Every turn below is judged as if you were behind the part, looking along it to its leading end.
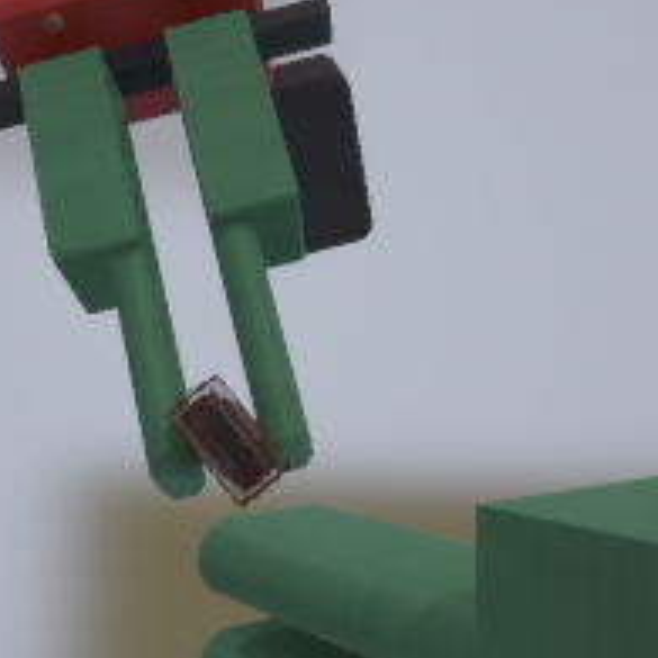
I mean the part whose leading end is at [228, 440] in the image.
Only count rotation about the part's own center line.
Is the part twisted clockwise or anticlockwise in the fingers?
Clockwise
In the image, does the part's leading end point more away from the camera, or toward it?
Toward
